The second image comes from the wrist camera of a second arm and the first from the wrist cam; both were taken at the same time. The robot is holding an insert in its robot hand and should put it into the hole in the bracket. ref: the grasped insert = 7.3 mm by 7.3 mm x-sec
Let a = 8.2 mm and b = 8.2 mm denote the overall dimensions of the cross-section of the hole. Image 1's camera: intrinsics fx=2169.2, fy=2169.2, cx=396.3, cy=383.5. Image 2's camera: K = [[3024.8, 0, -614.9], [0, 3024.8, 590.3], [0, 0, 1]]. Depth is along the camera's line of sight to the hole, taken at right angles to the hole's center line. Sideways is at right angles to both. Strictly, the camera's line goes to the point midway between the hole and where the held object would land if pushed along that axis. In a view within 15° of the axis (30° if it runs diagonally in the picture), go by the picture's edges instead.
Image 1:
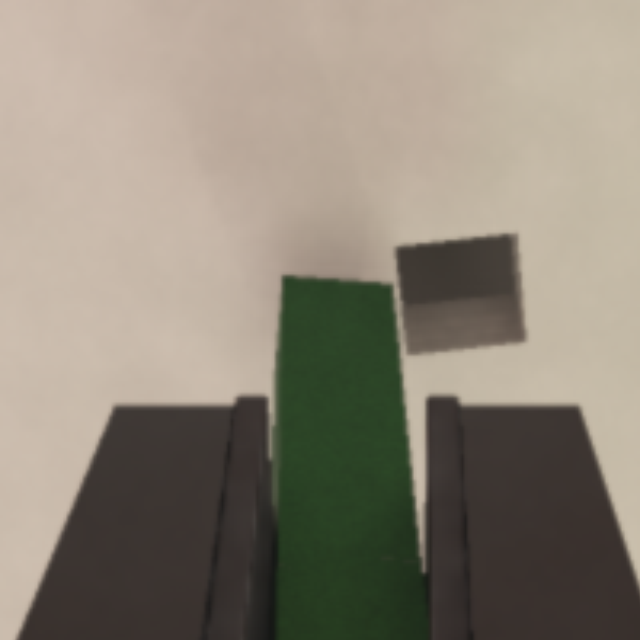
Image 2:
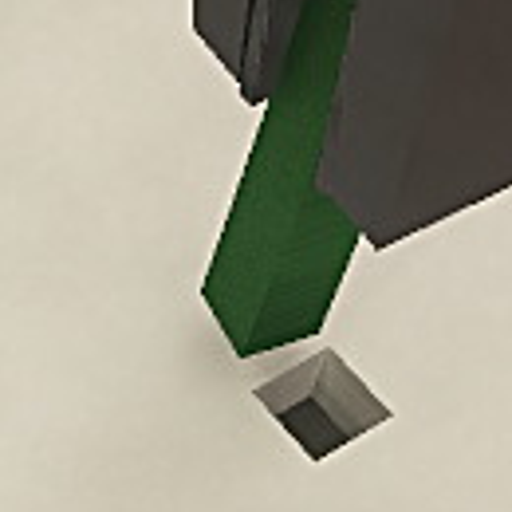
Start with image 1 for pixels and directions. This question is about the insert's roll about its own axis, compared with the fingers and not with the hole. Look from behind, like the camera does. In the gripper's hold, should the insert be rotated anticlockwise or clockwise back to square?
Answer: It should be rotated anticlockwise by 6 degrees.
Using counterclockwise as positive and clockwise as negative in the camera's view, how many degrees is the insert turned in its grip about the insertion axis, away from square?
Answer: -6°
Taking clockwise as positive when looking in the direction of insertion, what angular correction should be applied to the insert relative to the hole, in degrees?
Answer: -12°
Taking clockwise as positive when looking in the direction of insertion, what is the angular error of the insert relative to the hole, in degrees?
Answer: 12°
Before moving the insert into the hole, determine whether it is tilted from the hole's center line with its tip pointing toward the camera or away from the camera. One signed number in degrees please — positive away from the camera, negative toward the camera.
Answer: 3
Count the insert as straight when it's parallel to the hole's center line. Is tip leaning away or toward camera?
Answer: away
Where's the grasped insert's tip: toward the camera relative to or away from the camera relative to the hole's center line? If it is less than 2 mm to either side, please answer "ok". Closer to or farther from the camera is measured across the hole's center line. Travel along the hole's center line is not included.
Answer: ok
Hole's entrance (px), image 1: (461, 295)
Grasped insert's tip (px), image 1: (332, 329)
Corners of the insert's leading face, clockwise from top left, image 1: (282, 274), (392, 283), (382, 383), (273, 375)
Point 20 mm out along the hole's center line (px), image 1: (485, 440)
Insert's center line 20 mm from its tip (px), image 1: (338, 469)
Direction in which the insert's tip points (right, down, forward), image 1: [-0.04, -0.42, 0.90]
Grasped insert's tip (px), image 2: (259, 312)
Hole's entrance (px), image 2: (322, 403)
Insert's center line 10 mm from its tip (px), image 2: (286, 241)
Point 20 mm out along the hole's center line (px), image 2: (375, 267)
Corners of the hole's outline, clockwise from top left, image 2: (251, 391), (329, 345), (393, 415), (315, 462)
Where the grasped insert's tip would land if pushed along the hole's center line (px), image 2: (253, 330)
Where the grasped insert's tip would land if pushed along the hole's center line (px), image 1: (332, 312)
